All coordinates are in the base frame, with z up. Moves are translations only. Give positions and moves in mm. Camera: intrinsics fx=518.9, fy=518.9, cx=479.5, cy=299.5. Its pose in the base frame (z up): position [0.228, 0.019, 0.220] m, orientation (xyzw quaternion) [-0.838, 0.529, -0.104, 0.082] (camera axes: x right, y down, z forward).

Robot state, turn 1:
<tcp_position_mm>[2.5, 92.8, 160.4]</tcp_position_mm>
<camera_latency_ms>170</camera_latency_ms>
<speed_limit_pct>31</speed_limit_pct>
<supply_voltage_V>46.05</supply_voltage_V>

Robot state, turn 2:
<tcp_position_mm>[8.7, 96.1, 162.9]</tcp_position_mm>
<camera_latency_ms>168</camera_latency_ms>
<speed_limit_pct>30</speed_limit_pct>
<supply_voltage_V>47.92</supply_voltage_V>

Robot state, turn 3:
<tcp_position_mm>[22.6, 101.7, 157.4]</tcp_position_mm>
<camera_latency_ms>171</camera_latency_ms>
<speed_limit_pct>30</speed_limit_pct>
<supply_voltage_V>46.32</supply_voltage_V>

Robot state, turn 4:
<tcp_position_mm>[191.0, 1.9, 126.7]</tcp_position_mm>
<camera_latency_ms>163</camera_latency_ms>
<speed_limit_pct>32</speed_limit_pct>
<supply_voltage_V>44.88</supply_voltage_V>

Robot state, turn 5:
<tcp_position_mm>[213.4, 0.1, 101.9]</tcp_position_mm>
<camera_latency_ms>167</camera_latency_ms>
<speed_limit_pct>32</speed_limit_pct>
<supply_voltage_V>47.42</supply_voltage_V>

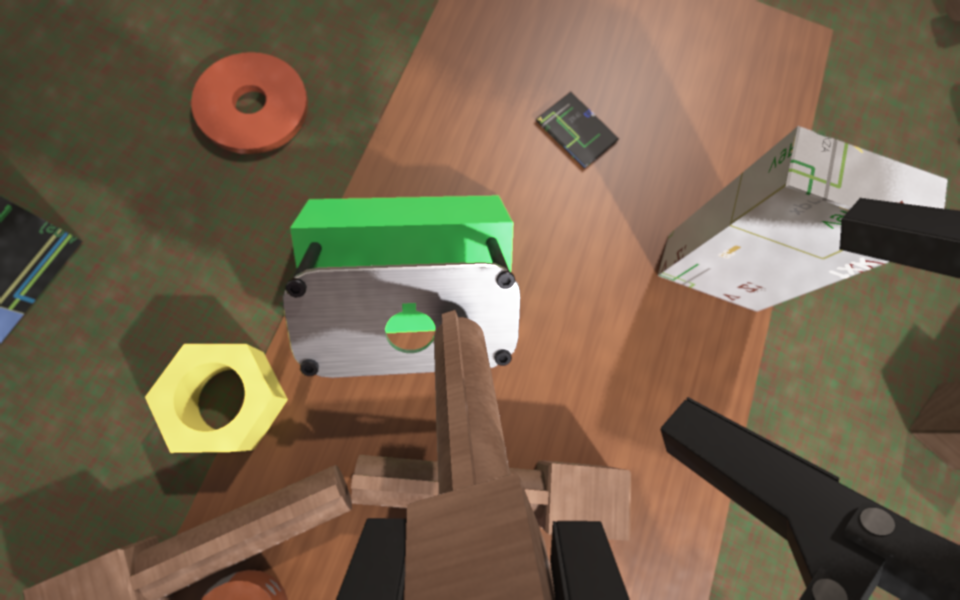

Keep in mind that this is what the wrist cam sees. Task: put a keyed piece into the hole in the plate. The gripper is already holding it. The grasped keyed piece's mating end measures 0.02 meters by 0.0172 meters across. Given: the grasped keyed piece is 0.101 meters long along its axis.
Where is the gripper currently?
[213.4, 0.1, 101.9]

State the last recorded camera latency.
167 ms

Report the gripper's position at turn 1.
[2.5, 92.8, 160.4]

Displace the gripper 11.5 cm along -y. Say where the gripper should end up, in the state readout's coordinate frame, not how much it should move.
[213.4, -114.9, 101.9]

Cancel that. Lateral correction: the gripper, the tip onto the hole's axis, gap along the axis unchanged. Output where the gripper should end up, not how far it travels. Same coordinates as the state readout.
[204.5, 14.0, 100.8]
